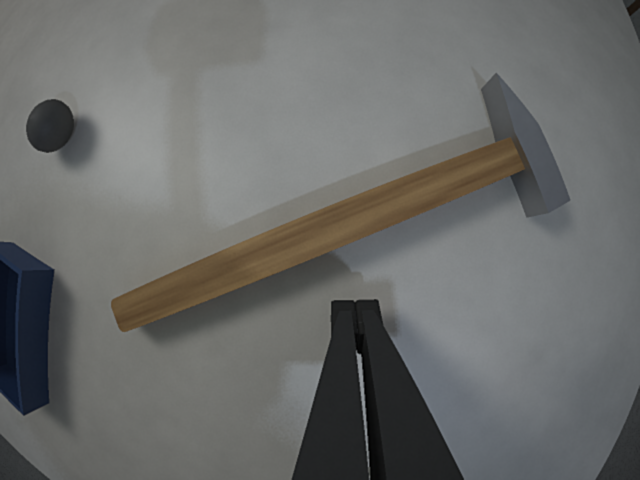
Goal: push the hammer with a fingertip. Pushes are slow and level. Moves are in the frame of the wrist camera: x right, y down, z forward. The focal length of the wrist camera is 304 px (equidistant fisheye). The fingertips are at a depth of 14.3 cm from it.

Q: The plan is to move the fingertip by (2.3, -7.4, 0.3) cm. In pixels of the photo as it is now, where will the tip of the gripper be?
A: (398, 160)

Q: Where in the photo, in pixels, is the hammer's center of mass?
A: (502, 164)

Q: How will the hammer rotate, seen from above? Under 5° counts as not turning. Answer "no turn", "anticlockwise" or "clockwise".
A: clockwise

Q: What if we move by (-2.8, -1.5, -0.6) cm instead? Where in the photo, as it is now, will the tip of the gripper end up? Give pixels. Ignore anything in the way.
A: (294, 282)

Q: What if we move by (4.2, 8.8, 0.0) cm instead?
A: (419, 448)
